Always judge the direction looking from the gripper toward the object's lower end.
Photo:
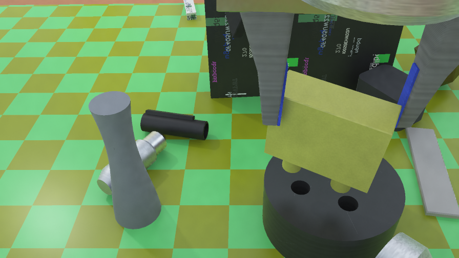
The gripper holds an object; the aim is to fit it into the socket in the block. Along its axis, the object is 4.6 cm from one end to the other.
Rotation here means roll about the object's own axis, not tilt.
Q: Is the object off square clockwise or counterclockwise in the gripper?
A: Clockwise
